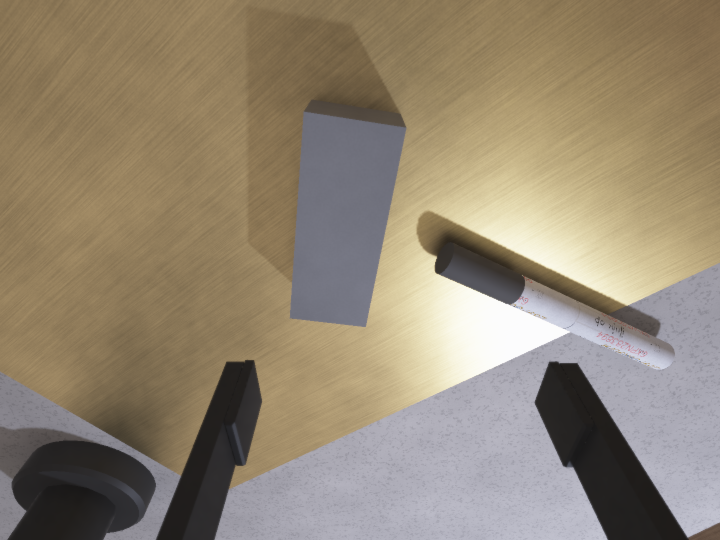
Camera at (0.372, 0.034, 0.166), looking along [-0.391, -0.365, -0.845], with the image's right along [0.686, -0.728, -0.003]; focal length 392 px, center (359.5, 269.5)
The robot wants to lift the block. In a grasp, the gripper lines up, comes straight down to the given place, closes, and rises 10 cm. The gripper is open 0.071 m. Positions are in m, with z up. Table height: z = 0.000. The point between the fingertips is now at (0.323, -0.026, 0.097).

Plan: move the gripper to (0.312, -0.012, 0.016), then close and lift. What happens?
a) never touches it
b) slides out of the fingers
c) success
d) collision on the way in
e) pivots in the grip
c
